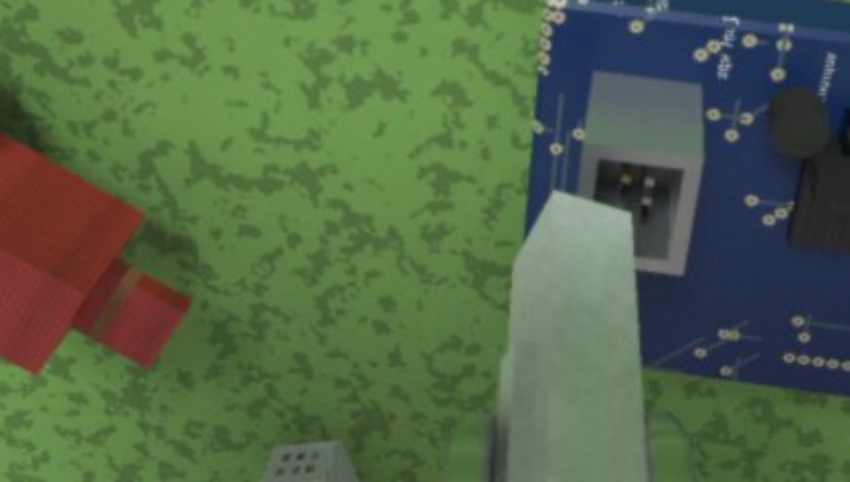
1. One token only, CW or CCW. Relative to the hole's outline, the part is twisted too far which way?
CW

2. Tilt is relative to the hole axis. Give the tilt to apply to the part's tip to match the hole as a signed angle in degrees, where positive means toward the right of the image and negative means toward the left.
+6°

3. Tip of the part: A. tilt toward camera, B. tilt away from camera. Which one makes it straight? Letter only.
B

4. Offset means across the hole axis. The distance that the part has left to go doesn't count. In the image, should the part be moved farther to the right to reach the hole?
Yes
